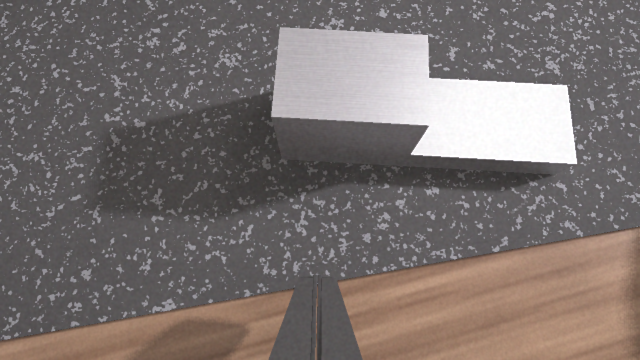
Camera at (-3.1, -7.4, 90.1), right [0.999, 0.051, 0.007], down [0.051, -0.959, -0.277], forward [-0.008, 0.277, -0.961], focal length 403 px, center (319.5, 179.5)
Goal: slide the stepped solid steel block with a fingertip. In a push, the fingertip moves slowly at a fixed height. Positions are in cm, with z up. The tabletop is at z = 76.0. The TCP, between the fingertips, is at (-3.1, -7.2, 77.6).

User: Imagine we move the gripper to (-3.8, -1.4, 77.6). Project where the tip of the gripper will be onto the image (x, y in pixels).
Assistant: (308, 110)

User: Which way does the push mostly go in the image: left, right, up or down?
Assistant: up

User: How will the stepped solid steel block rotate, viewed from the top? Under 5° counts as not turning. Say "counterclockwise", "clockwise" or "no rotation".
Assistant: clockwise
